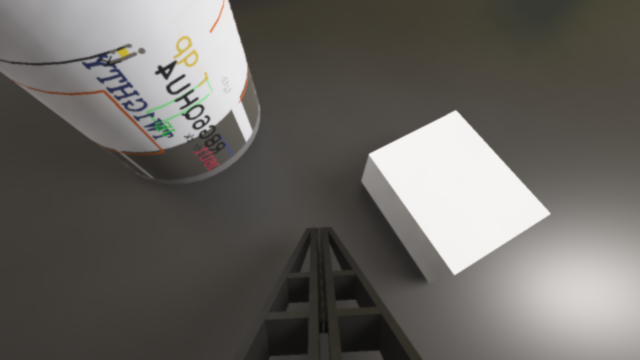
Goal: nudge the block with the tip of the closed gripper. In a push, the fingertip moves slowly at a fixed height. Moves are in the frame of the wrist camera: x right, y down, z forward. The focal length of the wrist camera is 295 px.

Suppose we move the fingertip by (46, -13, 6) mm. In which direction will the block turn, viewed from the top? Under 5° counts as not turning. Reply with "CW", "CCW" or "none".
none
